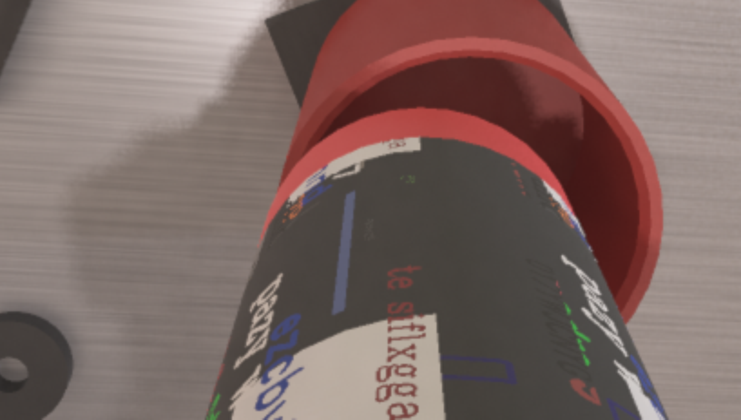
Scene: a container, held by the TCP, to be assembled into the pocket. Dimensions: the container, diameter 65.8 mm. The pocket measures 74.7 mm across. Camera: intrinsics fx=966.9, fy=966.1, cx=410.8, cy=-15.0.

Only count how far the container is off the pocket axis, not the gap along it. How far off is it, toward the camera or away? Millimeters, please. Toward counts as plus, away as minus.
-2.0 mm

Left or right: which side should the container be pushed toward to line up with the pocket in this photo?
right

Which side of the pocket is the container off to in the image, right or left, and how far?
Left, 11.0 mm
